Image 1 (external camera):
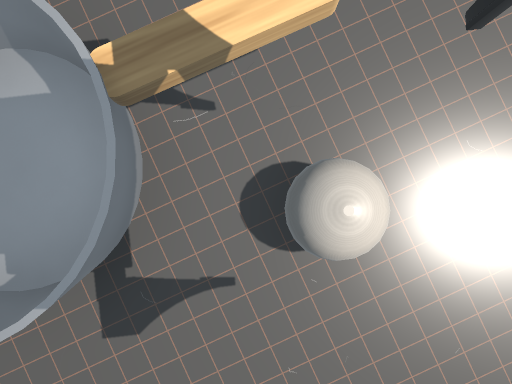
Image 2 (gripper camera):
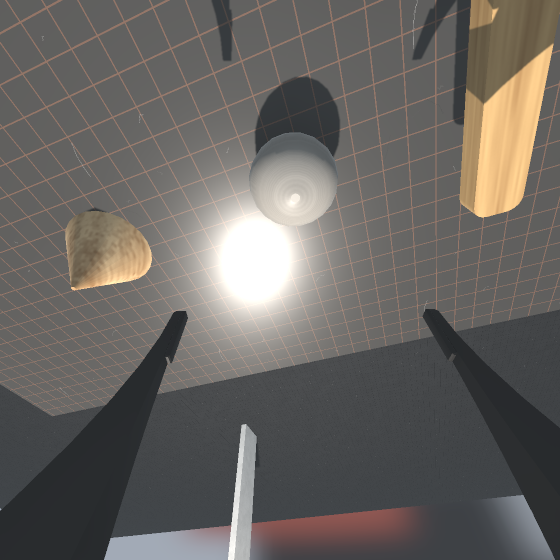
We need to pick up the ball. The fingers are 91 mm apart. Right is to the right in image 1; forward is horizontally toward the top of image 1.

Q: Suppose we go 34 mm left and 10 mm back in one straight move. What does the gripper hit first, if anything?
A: Nothing
